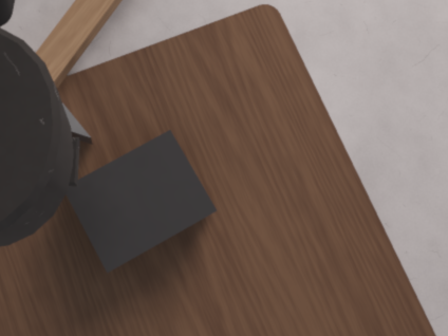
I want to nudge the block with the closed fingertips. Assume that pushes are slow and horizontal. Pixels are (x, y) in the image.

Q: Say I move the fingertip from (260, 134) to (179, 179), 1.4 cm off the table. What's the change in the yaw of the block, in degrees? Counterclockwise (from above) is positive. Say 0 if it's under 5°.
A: 0
